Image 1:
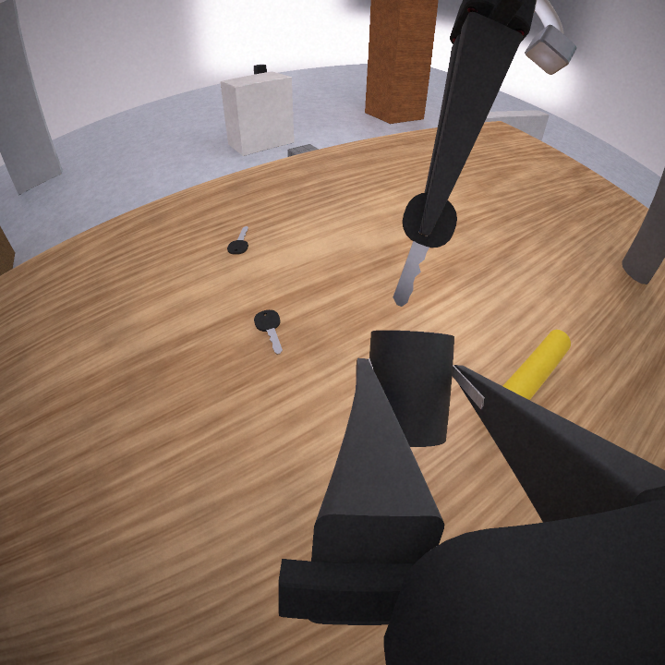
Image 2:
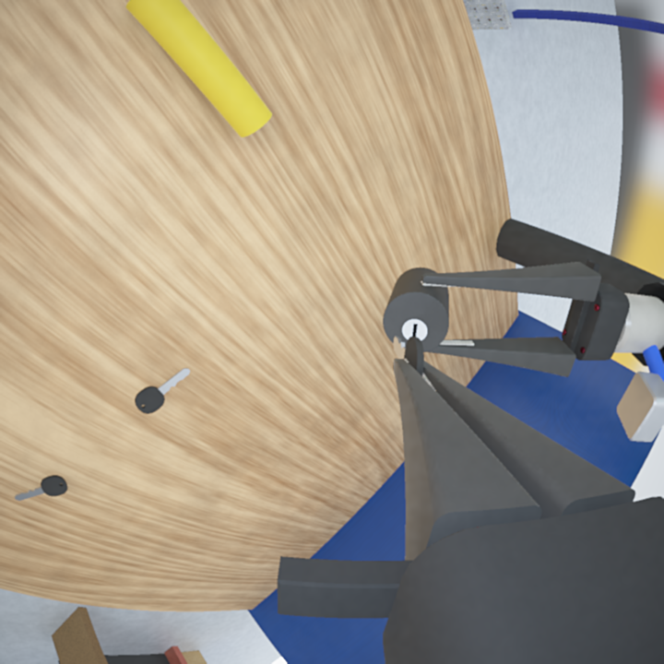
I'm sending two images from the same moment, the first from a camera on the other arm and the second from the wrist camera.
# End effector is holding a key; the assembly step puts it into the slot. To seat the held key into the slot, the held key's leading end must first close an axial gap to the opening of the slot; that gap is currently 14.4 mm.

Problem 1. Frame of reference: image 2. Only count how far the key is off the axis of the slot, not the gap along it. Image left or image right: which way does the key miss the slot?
Image left
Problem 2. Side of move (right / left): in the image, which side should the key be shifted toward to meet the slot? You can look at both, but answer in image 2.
Right
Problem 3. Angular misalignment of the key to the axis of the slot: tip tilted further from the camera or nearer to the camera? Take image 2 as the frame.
Further
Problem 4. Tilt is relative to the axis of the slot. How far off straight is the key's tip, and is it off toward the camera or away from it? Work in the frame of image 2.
16°, away from the camera
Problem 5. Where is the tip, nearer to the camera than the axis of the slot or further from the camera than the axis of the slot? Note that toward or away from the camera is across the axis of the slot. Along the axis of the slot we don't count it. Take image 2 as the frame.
Further
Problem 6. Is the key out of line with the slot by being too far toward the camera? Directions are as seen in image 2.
No
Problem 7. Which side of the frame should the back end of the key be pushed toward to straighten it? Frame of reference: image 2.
Left
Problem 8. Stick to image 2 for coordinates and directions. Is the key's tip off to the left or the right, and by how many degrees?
The left, 14°
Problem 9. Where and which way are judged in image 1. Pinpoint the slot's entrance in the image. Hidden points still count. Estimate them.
(403, 333)
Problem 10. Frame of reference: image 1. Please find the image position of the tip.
(398, 305)
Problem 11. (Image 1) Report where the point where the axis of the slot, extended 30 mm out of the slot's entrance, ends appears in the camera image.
(406, 271)
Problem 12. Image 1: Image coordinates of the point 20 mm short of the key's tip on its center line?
(412, 268)
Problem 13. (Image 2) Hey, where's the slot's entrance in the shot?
(414, 330)
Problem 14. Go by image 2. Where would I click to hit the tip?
(395, 340)
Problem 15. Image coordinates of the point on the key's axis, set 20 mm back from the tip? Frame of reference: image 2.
(401, 350)
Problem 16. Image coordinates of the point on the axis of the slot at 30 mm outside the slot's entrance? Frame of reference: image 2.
(409, 356)
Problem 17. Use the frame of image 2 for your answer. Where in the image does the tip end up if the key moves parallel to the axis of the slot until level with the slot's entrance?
(398, 329)
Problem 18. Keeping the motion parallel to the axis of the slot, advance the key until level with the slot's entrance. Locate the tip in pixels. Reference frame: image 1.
(397, 334)
